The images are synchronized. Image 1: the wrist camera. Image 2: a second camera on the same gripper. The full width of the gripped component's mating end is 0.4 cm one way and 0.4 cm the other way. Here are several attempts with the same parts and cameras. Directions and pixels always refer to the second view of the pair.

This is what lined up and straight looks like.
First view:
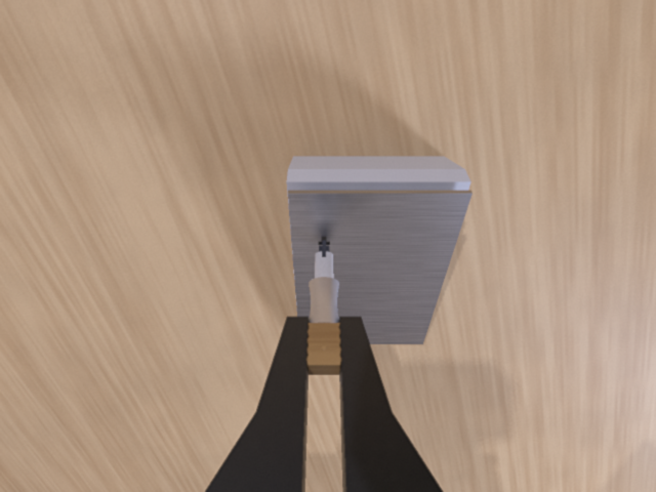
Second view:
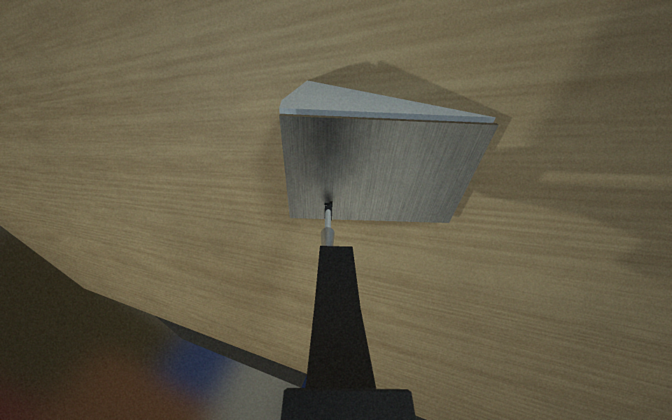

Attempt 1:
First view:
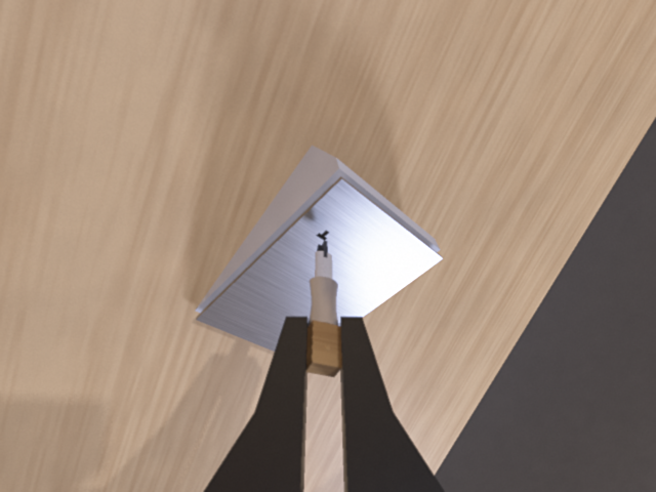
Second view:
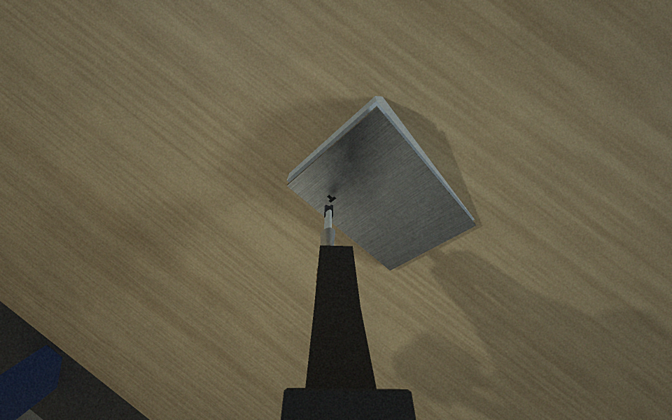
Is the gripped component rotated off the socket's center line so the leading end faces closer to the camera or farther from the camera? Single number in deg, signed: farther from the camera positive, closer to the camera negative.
-7
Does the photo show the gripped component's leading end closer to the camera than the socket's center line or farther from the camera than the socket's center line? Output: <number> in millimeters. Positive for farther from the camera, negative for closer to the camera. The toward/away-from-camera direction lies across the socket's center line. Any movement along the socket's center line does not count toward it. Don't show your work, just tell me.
1
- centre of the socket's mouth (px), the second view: [330, 198]
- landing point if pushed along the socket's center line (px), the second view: [329, 199]
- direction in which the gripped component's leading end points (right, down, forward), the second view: [0.00, -0.70, 0.71]

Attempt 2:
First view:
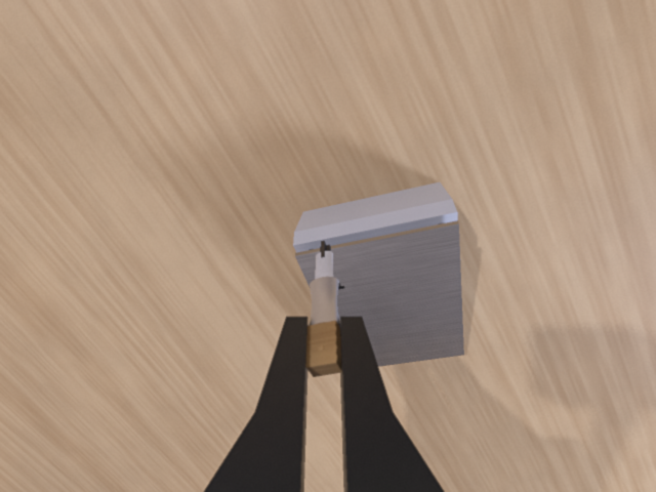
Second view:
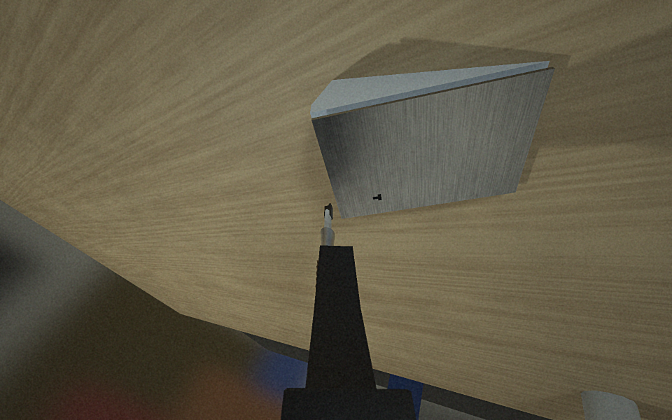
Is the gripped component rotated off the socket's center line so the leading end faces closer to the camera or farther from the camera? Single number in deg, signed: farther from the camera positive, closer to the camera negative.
0
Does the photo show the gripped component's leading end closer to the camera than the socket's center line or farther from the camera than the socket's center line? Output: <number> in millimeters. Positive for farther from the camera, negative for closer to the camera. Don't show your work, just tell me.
3
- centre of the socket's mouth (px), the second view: [377, 197]
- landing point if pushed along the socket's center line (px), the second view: [328, 204]
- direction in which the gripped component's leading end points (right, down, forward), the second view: [0.00, -0.70, 0.71]

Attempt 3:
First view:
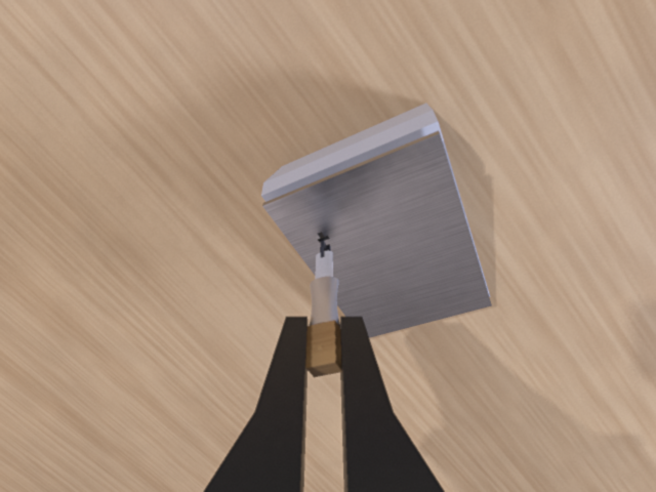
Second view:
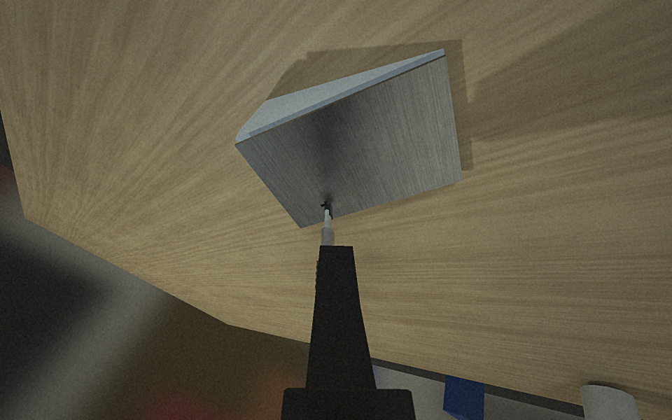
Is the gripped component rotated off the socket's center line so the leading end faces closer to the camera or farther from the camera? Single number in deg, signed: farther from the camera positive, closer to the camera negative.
0
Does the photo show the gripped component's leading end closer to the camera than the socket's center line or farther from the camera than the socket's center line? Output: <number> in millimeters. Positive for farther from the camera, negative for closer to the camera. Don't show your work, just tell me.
-1
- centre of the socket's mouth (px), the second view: [324, 204]
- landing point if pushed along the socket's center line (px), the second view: [328, 203]
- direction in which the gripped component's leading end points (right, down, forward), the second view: [0.00, -0.70, 0.71]
